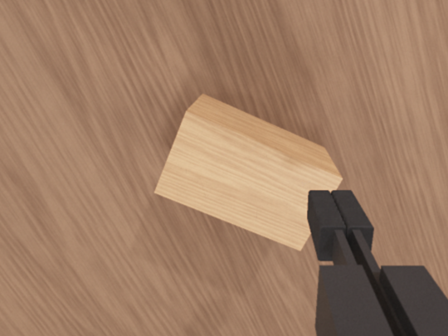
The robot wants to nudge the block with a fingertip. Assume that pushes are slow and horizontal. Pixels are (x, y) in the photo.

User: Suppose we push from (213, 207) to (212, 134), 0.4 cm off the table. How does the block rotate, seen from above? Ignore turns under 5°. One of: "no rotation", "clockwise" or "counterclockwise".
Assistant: clockwise
